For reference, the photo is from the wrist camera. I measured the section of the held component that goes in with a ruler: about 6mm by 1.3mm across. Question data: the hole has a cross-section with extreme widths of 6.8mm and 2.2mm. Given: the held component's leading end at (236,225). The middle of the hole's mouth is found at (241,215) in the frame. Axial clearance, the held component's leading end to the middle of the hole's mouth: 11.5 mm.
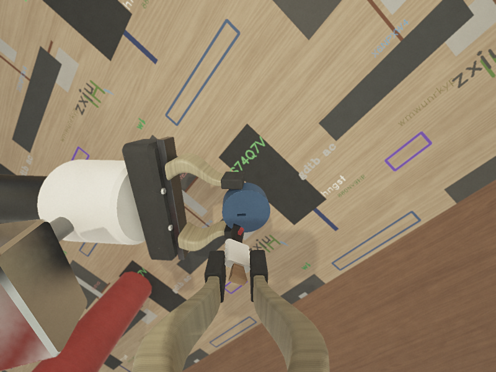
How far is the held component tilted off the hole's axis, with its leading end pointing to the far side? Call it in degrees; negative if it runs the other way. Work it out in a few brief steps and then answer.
Leading end at (236,225)
30 mm back along its center line: (237,254)
If it were straight, that would be at (238,254)
The difference has a component of 0.1 px to the near side
At about 1.31 px/mm, that's 0.1 / 1.31 = 0.1 mm
Its rear end leans asin(0.1 / 30) = 0° that way
Final answer: 0

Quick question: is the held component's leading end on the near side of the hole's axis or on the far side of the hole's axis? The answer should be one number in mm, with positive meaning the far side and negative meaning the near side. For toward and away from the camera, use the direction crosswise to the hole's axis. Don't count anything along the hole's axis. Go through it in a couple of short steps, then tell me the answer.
Leading end at (236,225), hole at (241,215)
Gap along the axis ≈ 11.5 mm
Pushed straight in, it lands at (236,217)
Its miss has a component of 1.6 px to the far side
Scale that way ≈ 1.08 px/mm
Offset = 1.6 / 1.08 = 1.5 mm
Final answer: +1.5

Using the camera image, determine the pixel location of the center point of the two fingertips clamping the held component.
(237,263)

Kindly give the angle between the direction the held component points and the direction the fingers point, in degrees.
3

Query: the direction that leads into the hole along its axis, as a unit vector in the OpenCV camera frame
[-0.08, -0.38, 0.92]

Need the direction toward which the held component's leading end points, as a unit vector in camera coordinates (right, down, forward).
[-0.07, -0.38, 0.92]

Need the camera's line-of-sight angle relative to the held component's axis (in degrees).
34
